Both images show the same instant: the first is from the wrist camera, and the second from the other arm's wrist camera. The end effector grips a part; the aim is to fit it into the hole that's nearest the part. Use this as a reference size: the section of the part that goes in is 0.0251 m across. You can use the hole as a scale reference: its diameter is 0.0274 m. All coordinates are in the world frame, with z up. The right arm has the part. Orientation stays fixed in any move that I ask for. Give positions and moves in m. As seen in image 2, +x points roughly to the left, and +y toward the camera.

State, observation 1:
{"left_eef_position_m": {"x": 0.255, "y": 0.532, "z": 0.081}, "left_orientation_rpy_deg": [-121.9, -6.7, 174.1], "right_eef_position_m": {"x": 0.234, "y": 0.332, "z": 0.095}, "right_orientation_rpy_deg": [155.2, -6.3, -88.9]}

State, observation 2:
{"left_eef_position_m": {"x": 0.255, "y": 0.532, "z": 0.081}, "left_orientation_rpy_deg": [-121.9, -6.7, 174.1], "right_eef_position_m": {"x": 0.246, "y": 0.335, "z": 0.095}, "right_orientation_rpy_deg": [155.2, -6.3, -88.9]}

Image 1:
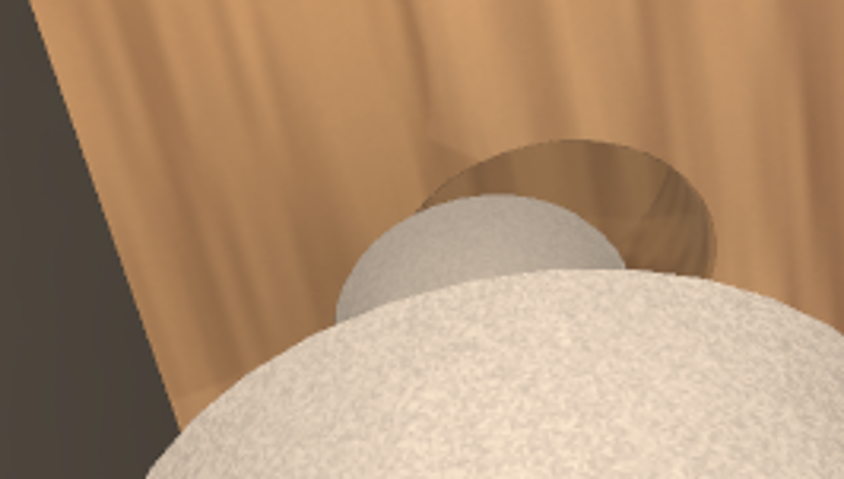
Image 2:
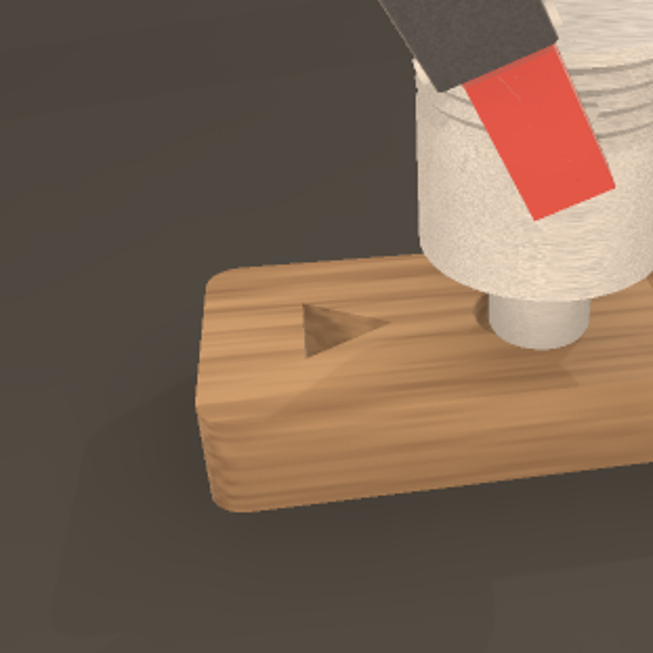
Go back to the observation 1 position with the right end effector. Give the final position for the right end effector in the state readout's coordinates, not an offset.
{"x": 0.234, "y": 0.332, "z": 0.095}
